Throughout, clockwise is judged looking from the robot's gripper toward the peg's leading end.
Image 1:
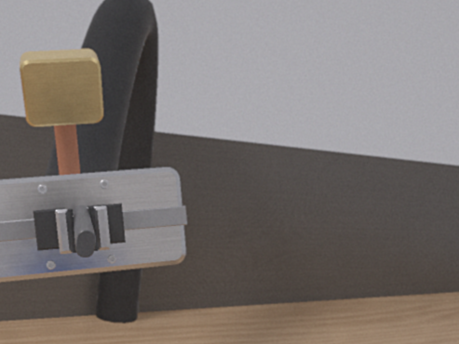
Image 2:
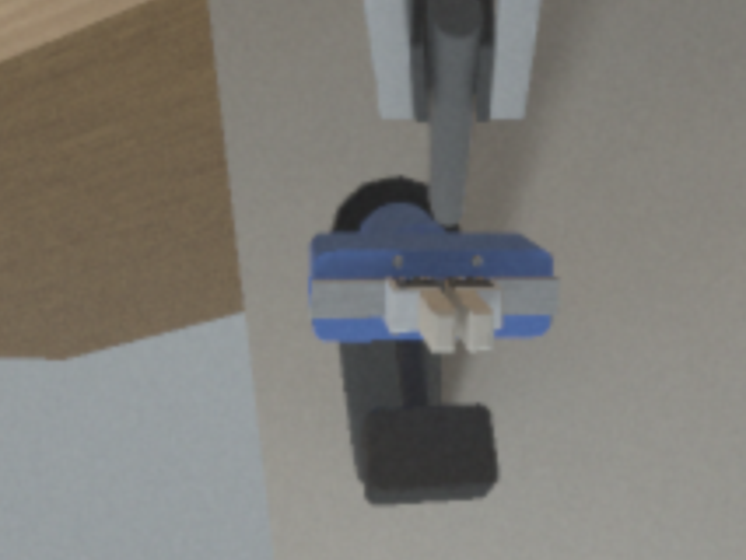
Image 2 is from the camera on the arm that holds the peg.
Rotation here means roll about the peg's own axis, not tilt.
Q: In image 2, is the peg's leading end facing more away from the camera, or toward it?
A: Away

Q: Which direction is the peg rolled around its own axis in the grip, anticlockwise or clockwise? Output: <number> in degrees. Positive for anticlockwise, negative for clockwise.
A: 13.4

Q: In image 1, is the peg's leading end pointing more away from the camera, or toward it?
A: Toward
